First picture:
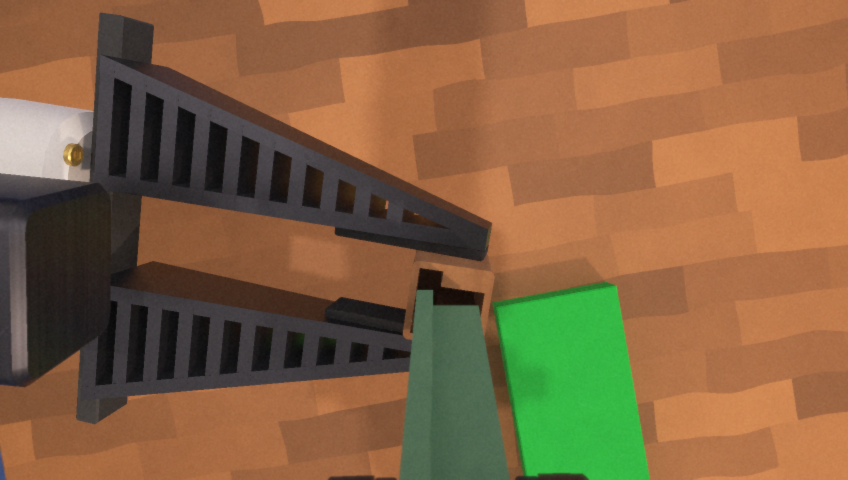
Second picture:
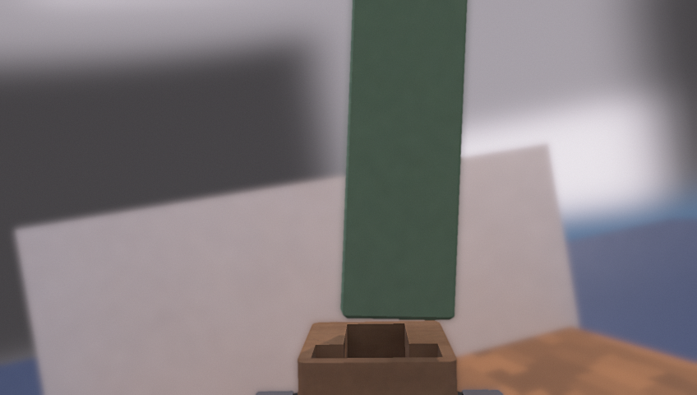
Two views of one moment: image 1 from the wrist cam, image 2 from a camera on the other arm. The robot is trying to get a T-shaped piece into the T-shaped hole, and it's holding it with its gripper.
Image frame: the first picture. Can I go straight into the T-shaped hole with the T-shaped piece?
No. Tilt the T-shaped piece's back end 3.7° toward the camera, pivoting on its tip. Turn it 8.3° clockwise, as seen from its back end. Shift the T-shaped piece 1.6 mm toward the camera. Then slide it straight in.
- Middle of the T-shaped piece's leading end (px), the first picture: (447, 318)
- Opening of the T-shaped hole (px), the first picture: (448, 305)
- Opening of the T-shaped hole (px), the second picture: (376, 339)
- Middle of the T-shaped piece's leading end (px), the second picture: (389, 308)
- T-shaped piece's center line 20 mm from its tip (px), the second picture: (396, 134)
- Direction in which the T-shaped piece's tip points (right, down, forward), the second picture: [-0.04, 1.00, 0.01]
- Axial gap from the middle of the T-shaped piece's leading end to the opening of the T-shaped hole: 3.4 mm
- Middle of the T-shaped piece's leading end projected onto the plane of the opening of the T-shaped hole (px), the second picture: (389, 338)
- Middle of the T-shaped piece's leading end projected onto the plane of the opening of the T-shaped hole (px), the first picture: (447, 313)

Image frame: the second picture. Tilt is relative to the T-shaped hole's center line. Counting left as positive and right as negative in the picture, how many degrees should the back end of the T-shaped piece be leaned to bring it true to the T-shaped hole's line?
3.5°

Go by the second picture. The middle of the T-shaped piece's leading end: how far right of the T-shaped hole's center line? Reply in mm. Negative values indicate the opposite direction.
1.6

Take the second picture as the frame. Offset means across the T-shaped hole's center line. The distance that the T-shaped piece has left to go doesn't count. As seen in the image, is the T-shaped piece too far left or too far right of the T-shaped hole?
Too far right

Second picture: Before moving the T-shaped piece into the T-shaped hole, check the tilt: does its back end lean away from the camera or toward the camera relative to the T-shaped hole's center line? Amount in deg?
1.4° away
